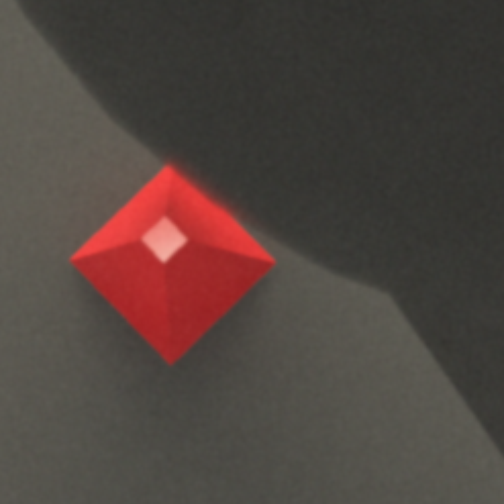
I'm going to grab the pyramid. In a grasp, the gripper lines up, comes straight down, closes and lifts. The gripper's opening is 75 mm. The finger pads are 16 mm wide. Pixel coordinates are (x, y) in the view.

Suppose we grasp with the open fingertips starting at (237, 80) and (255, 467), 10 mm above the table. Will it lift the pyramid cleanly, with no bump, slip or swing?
No.
